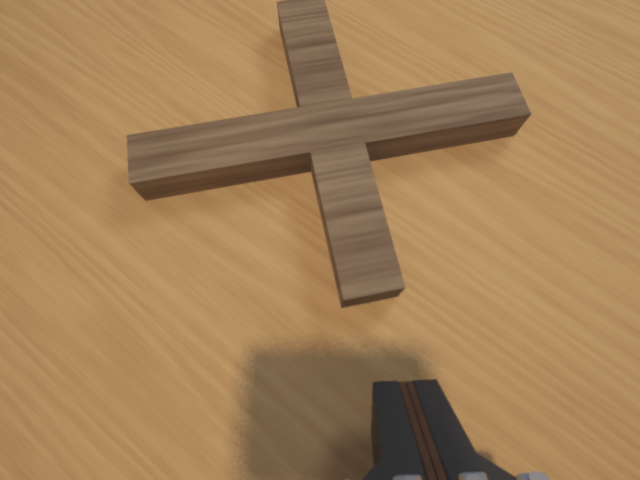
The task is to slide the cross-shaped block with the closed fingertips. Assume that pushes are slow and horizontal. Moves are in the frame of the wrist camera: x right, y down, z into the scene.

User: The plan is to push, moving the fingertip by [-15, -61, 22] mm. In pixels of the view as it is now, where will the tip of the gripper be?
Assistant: [354, 228]

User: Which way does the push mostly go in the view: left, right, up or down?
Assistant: up

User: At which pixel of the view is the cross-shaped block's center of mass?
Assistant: [331, 135]

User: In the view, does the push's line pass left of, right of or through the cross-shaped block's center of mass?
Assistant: Through it

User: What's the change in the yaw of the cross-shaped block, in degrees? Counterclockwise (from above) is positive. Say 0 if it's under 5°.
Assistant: 0

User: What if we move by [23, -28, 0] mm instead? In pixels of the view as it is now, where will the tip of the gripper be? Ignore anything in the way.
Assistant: [471, 325]

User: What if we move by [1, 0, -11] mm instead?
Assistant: [412, 422]
